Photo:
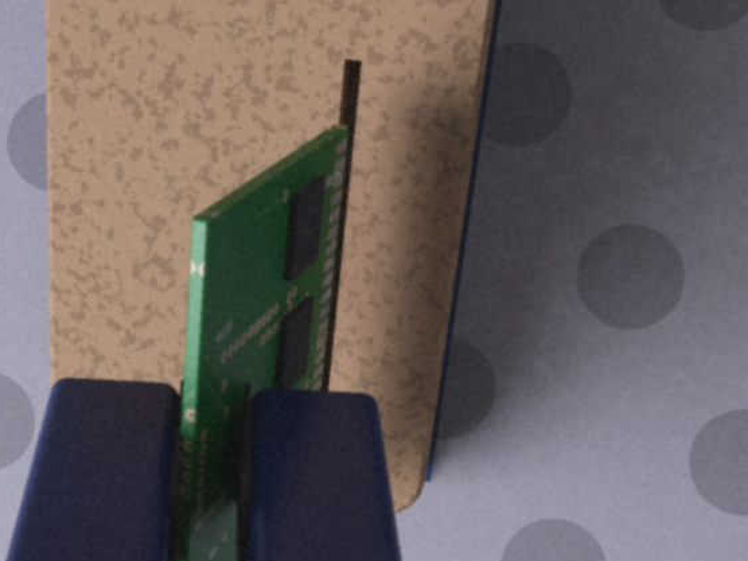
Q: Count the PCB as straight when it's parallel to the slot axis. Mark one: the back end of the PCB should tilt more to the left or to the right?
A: right
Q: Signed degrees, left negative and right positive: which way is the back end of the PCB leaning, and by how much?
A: -11.6°
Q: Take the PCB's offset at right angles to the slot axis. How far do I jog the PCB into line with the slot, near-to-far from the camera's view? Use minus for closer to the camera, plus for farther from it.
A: -5 mm
